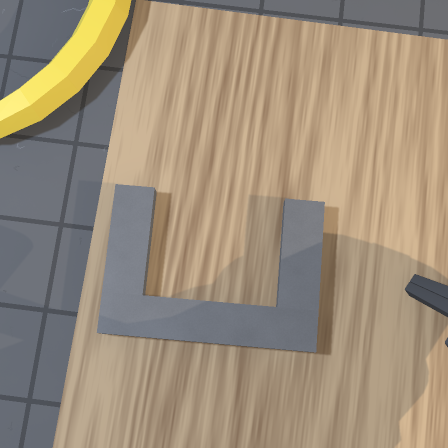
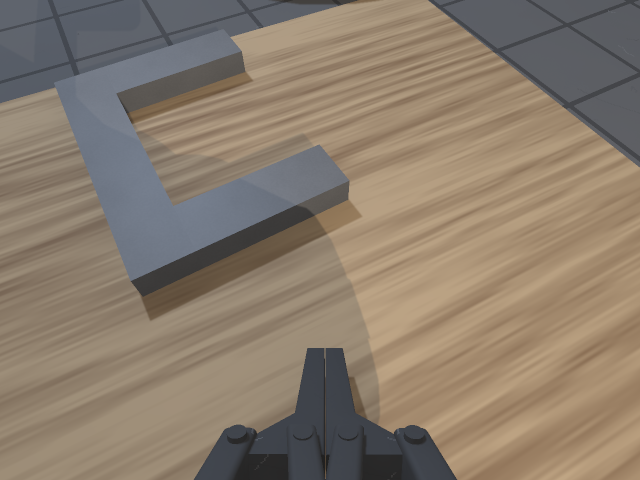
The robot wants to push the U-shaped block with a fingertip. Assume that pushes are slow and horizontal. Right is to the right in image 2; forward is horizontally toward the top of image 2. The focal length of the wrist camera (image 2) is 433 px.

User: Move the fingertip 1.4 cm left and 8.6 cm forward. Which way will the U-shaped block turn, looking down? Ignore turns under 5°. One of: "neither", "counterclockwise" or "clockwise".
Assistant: counterclockwise
